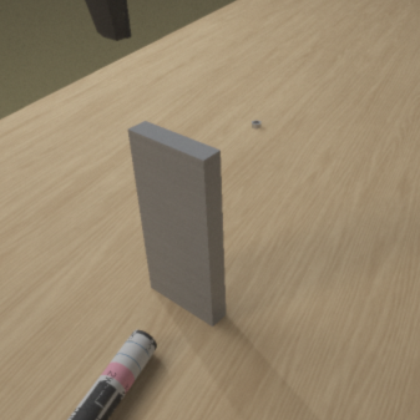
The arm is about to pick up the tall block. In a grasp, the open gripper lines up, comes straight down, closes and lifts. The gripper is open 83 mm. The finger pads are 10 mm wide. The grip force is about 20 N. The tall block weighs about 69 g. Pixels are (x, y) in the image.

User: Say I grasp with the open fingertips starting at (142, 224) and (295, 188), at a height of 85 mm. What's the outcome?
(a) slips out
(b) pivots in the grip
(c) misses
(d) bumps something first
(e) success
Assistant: a
